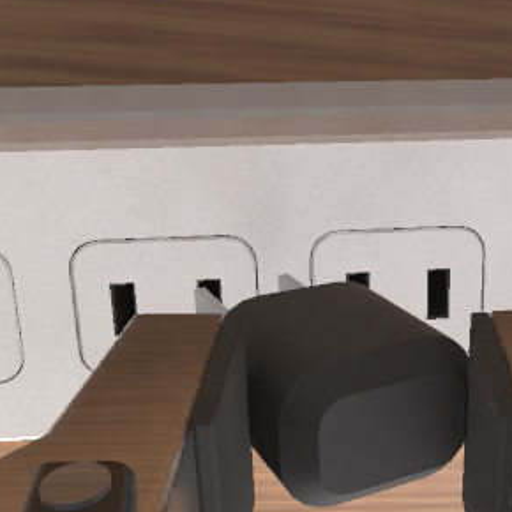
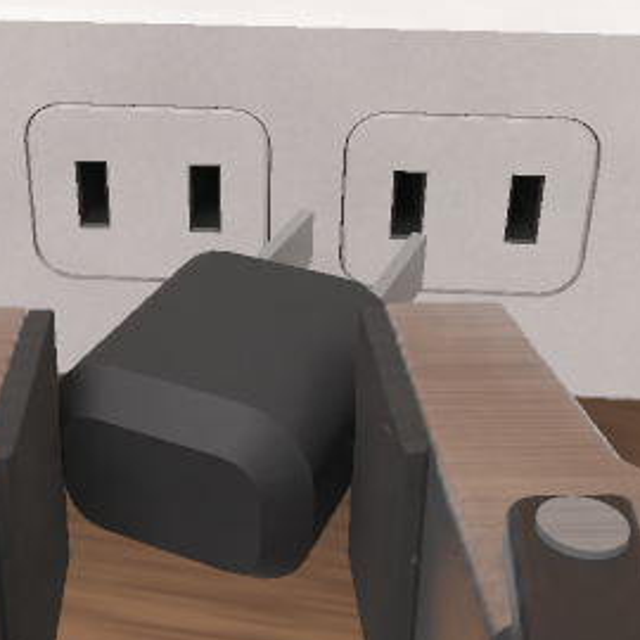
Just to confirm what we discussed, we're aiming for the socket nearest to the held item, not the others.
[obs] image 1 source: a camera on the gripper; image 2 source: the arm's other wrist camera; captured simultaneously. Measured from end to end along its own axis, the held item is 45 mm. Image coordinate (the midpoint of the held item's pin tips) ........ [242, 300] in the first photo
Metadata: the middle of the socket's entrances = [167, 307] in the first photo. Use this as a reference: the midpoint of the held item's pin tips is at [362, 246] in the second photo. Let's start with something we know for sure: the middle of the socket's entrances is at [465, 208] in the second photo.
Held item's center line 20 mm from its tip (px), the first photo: [296, 347]
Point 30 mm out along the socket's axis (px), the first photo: [141, 396]
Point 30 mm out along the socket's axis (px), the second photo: [500, 358]
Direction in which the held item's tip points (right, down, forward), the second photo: [0.43, -0.42, 0.80]
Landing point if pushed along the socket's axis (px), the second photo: [361, 223]
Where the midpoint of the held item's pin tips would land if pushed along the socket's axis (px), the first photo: [242, 288]
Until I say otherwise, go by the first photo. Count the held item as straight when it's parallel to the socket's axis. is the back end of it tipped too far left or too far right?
right
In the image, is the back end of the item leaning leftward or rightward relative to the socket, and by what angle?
Rightward, 21°
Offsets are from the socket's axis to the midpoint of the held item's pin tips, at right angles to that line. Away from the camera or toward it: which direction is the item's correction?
Away from the camera.
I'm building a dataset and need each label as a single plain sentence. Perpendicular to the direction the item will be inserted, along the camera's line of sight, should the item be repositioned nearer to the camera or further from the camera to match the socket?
It should be repositioned further from the camera.
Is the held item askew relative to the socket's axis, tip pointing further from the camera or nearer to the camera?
Further
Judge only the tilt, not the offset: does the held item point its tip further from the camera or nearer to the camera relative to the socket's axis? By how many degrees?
5° further
